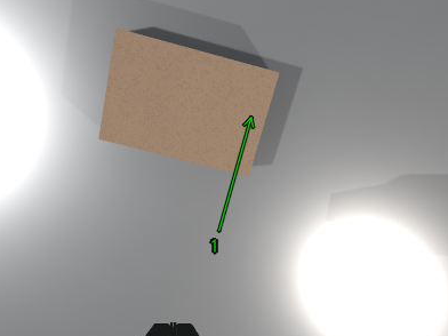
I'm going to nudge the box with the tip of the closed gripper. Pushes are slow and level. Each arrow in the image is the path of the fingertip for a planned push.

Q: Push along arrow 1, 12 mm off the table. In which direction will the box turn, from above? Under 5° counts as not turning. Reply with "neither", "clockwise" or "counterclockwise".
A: counterclockwise
